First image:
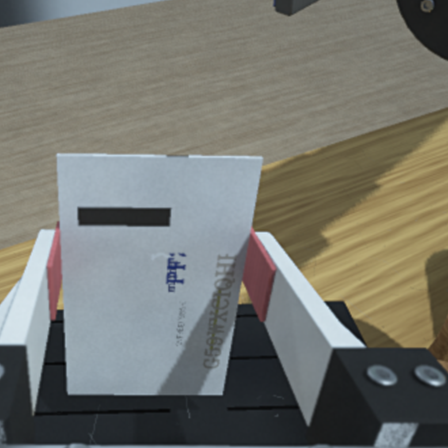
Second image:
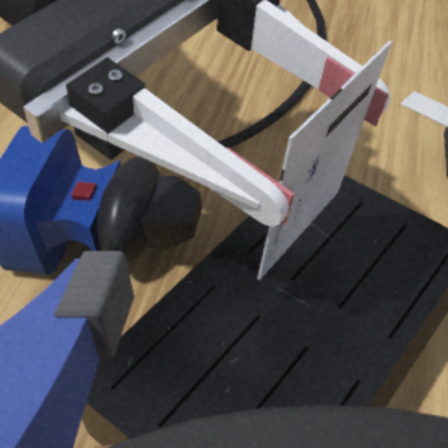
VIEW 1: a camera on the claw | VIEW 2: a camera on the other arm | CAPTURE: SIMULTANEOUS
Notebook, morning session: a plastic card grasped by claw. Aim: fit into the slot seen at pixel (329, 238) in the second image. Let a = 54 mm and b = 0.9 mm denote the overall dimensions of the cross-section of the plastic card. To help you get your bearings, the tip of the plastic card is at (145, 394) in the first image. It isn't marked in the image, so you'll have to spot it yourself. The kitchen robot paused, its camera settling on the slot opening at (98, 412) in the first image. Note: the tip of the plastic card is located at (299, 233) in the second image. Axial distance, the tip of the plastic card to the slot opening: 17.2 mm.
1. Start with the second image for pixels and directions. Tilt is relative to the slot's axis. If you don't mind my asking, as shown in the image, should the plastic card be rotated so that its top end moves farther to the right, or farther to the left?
Its top end should move 8° farther to the left.
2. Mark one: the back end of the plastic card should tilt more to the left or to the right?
left
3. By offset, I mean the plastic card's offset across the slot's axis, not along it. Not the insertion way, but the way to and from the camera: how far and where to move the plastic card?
13.0 mm farther from the camera
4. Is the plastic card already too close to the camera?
Yes
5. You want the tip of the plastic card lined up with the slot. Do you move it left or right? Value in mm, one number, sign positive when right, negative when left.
12.4
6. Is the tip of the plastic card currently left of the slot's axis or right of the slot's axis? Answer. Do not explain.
Left
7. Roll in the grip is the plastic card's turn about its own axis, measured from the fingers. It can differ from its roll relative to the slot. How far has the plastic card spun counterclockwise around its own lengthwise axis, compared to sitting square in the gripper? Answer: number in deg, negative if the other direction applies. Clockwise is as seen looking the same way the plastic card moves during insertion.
0
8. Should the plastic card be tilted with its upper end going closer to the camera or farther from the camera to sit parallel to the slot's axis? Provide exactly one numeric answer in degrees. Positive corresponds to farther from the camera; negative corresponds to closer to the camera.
9
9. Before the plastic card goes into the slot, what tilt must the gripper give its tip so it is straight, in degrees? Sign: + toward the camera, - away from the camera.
+9°
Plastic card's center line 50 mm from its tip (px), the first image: (152, 272)
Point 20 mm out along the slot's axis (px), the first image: (94, 381)
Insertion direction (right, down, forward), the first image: [0.05, 0.77, 0.64]
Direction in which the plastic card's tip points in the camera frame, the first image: [-0.02, 0.88, 0.48]
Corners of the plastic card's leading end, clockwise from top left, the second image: (334, 193), (335, 194), (261, 278), (259, 276)
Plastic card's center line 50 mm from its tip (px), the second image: (322, 158)
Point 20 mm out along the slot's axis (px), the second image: (332, 207)
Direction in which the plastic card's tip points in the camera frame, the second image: [-0.17, 0.57, 0.80]
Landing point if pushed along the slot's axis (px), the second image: (298, 260)
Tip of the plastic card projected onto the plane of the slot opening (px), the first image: (145, 420)
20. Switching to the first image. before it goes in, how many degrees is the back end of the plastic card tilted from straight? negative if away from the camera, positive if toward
-11°
